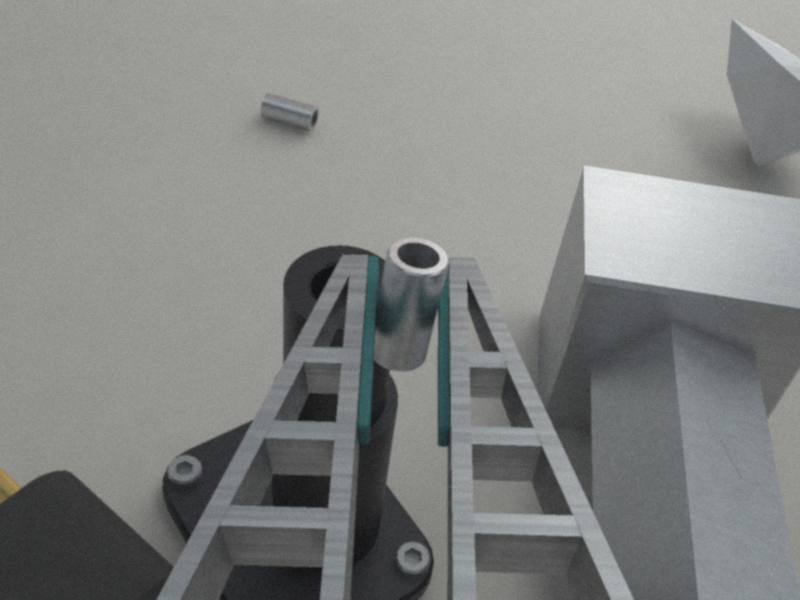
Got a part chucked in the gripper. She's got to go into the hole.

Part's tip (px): (397, 351)
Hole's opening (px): (342, 285)
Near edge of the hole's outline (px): (339, 307)
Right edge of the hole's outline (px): (373, 288)
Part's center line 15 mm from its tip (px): (417, 258)
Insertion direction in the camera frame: [-0.09, 0.69, 0.72]
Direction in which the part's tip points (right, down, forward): [-0.16, 0.76, 0.63]
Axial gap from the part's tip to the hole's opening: 3 mm
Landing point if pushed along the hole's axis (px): (395, 367)
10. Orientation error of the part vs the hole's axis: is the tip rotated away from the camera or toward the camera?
Toward
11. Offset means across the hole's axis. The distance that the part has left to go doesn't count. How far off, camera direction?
14 mm too close to the camera.
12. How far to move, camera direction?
14 mm away from the camera.
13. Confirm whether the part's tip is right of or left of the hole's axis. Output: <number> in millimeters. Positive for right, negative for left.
8
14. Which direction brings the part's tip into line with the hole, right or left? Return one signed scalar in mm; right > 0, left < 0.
-8
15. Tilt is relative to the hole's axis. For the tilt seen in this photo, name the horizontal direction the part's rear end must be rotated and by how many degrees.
Left, 4°
